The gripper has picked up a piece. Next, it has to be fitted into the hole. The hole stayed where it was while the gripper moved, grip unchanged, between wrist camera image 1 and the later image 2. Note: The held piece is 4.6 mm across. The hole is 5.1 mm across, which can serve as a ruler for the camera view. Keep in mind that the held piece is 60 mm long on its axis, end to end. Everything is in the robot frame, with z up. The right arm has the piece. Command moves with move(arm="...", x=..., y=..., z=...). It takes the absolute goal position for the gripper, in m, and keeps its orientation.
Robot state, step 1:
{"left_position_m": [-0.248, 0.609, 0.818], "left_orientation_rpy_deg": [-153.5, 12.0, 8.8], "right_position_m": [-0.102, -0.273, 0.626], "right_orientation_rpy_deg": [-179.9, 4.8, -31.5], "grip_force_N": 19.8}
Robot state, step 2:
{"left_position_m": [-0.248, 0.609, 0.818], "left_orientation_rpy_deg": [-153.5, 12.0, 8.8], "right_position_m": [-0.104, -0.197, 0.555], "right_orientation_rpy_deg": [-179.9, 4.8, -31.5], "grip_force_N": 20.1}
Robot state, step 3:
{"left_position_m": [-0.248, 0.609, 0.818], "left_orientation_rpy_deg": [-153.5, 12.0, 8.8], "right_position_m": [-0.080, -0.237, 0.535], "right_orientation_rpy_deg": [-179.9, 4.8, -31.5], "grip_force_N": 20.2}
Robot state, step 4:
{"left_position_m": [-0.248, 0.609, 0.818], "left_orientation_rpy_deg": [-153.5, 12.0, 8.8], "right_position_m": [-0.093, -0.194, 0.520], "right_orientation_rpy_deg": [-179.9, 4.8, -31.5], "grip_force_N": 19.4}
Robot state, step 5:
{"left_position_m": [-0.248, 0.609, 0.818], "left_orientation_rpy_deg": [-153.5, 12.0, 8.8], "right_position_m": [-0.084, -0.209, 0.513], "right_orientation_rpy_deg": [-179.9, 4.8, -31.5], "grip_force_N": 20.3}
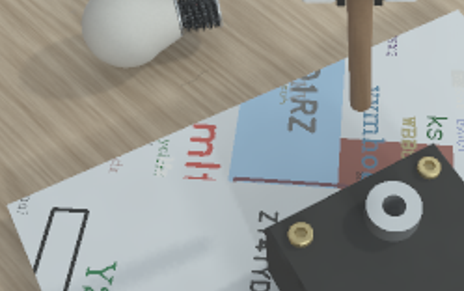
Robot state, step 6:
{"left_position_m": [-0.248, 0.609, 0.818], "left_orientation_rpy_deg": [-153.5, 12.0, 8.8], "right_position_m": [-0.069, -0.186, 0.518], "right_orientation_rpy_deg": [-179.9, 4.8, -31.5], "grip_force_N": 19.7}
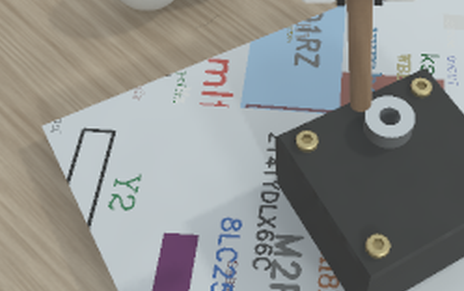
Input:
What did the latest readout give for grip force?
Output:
19.7 N
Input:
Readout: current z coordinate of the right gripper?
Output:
0.518
